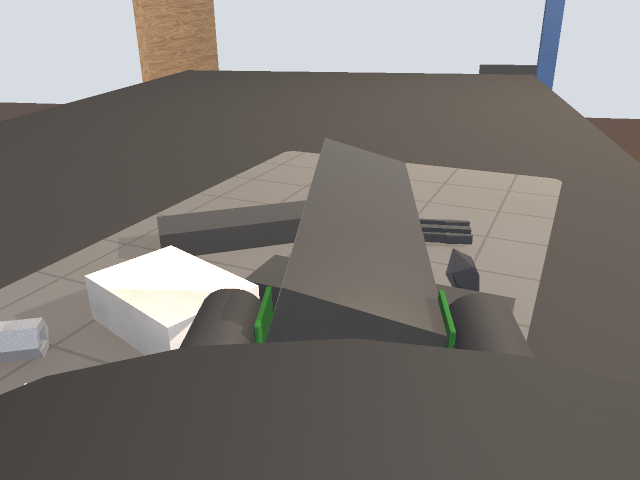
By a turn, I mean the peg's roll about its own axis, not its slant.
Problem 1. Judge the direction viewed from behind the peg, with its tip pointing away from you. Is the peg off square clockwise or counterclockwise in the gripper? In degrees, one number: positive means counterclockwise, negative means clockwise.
-17

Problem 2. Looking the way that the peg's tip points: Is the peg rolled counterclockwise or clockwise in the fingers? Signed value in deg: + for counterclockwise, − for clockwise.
-17
